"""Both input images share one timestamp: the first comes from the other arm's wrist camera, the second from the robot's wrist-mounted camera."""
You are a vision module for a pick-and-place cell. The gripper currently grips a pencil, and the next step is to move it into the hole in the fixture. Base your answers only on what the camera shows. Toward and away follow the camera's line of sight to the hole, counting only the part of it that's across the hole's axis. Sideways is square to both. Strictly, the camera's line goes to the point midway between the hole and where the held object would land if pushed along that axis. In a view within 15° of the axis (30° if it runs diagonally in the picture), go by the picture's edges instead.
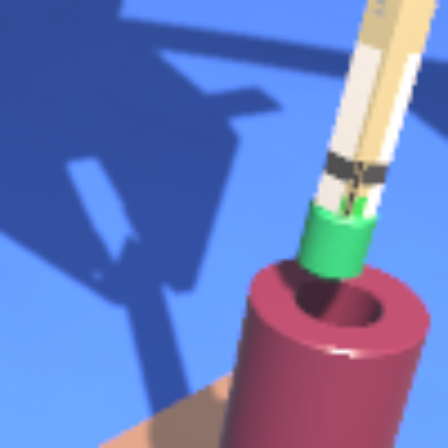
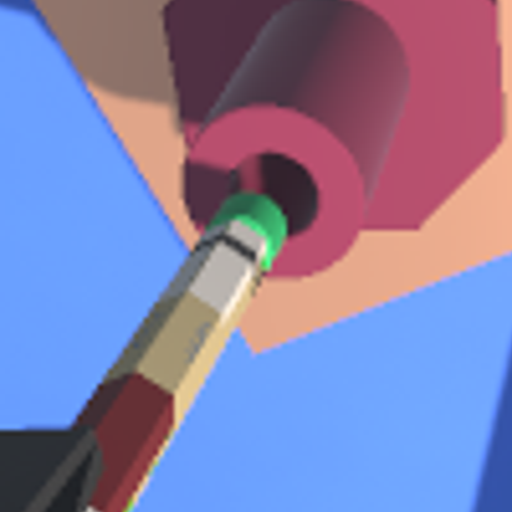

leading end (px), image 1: [327, 267]
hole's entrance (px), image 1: [338, 301]
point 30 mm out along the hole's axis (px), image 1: [386, 103]
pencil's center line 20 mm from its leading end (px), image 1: [364, 135]
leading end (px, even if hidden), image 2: [253, 222]
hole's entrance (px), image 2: [272, 196]
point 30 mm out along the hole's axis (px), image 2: [223, 299]
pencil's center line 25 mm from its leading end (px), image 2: [205, 299]
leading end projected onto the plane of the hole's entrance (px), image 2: [261, 208]
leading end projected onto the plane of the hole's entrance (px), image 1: [321, 295]

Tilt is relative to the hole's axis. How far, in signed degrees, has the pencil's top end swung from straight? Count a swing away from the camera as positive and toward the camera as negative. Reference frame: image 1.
+3°

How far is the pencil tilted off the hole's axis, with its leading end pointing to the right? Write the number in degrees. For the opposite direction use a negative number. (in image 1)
-2

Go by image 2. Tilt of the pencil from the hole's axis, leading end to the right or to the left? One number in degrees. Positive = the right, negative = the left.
2

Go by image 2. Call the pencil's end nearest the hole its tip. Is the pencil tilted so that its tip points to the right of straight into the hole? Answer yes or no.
yes
